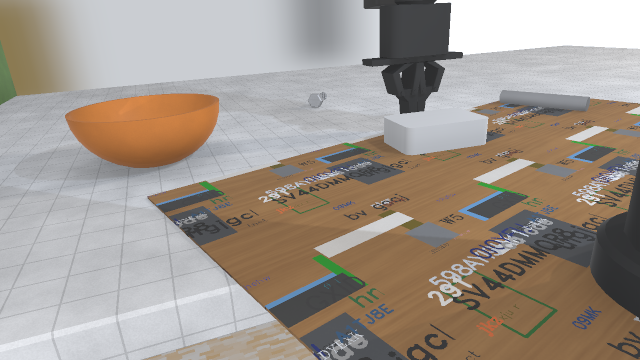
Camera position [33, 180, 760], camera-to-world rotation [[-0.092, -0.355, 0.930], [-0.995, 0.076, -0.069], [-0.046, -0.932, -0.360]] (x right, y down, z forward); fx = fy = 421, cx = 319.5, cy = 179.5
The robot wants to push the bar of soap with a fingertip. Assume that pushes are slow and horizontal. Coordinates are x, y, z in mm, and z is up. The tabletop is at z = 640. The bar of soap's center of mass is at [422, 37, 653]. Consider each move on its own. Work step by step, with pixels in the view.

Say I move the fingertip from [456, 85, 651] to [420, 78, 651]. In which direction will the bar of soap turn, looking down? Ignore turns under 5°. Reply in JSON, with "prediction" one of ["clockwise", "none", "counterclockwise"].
Center of mass: [434, 129]
Path: [377, 126] to [393, 135]
Looking along the push, its line passes 40 mm right of the center of mass.
Pushing on the right turns it counterclockwise.
Answer: {"prediction": "counterclockwise"}

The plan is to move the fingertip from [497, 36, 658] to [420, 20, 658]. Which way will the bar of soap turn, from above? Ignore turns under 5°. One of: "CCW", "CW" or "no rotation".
Center of mass: [434, 129]
Path: [412, 109] to [452, 124]
Looking along the push, its line passes 16 mm left of the center of mass.
Pushing on the left turns it clockwise.
Answer: CW

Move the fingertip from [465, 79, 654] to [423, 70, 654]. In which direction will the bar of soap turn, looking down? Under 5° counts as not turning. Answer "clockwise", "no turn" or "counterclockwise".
Center of mass: [434, 129]
Path: [381, 121] to [400, 130]
Looking along the push, its line passes 32 mm right of the center of mass.
Pushing on the right turns it counterclockwise.
Answer: counterclockwise

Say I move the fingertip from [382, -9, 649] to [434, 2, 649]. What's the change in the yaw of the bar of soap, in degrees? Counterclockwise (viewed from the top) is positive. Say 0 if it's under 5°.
Center of mass: [434, 129]
Path: [498, 140] to [463, 127]
Looking along the push, its line passes 36 mm right of the center of mass.
Pushing on the right turns it counterclockwise.
Answer: 36

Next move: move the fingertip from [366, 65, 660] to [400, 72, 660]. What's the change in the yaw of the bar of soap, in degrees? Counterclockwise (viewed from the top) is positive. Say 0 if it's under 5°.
Center of mass: [434, 129]
Path: [425, 139] to [405, 130]
Looking along the push, its line passes 39 mm left of the center of mass.
Pushing on the left turns it clockwise.
Answer: -20

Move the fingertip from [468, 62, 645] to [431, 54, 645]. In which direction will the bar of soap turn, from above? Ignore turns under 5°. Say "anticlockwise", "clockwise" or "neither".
Center of mass: [434, 129]
Path: [396, 127] to [413, 135]
Looking along the push, its line passes 15 mm right of the center of mass.
Pushing on the right turns it counterclockwise.
Answer: anticlockwise

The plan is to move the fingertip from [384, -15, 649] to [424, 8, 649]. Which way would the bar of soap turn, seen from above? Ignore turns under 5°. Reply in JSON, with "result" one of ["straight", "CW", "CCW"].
Center of mass: [434, 129]
Path: [504, 140] to [461, 131]
Looking along the push, its line passes 26 mm right of the center of mass.
Pushing on the right turns it counterclockwise.
Answer: {"result": "CCW"}
